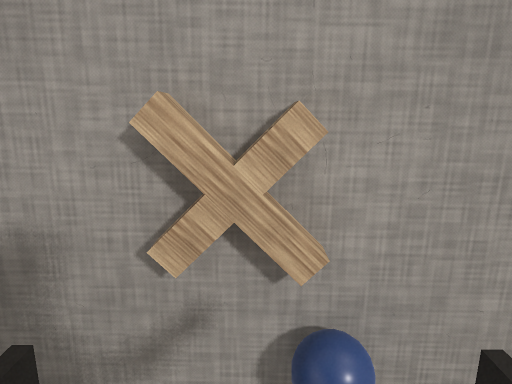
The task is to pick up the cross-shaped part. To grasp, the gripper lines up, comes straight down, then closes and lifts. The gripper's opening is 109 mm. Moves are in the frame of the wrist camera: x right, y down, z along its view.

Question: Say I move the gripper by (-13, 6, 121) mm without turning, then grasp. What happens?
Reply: A finger catches its edge, and pushes it aside.

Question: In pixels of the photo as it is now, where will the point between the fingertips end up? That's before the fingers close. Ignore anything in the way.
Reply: (234, 275)

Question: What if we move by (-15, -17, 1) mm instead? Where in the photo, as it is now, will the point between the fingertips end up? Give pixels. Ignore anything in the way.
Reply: (196, 303)

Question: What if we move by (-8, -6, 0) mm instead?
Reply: (223, 344)

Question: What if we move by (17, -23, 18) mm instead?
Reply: (312, 265)

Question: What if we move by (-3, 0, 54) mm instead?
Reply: (248, 301)
